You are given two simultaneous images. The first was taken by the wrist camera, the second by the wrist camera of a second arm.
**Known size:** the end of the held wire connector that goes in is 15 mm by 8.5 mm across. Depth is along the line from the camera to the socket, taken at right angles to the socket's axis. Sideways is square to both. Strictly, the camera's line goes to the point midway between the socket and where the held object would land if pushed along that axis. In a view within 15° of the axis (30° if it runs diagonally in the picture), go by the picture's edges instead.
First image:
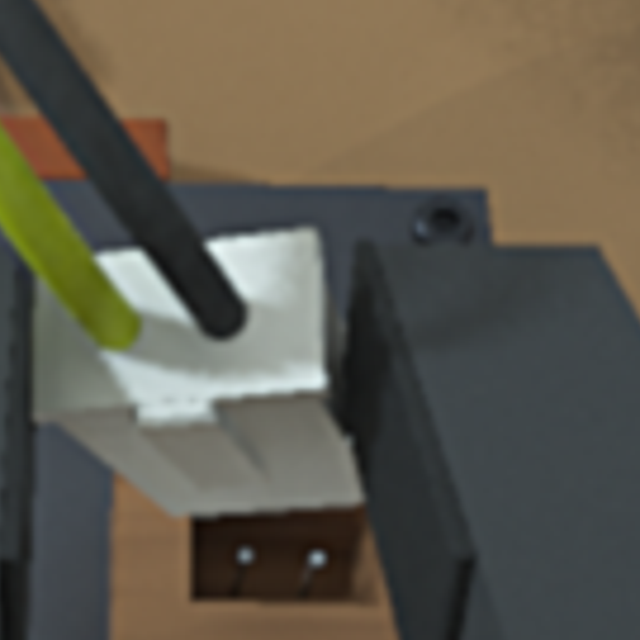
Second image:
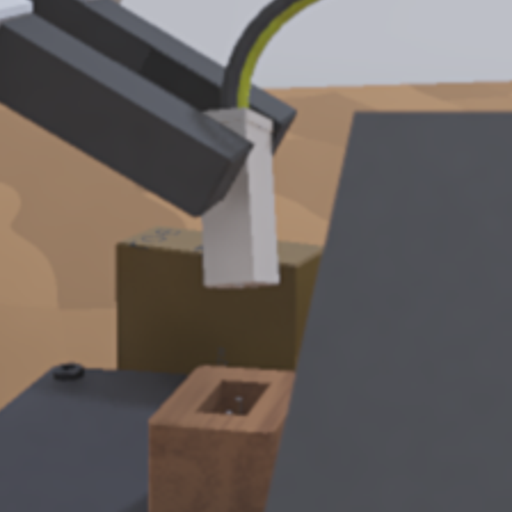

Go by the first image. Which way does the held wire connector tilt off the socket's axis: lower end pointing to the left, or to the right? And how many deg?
14° right
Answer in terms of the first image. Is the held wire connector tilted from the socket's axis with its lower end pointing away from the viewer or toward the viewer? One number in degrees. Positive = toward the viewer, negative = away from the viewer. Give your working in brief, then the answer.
Lower end at [273, 451]
20 mm back along its center line: [209, 371]
If it were straight, that would be at [310, 321]
The difference has a component of 70.0 px toward the viewer
At about 14.58 px/mm, that's 70.0 / 14.58 = 4.8 mm
Its top leans asin(4.8 / 20) = 14° that way, so its lower end points away from the viewer
So: -14
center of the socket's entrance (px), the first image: [283, 550]
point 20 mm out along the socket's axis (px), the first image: [316, 455]
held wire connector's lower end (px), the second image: [242, 285]
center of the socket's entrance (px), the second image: [234, 397]
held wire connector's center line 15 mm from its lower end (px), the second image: [238, 199]
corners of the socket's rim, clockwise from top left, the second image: [222, 379], [271, 383], [246, 416], [194, 412]
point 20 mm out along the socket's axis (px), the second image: [234, 285]
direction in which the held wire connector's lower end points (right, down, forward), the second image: [0.08, 0.99, -0.15]
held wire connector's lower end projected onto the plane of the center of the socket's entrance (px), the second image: [242, 391]
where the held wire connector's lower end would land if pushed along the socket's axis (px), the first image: [246, 543]
